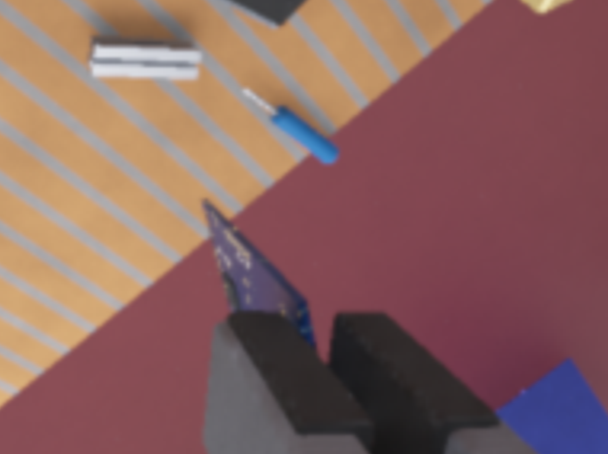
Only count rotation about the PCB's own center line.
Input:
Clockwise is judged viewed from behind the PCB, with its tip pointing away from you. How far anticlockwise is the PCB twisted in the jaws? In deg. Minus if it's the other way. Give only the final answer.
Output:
18.2

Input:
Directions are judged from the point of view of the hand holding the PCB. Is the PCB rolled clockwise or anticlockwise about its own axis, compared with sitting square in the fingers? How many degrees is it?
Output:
Anticlockwise, 18.2 degrees
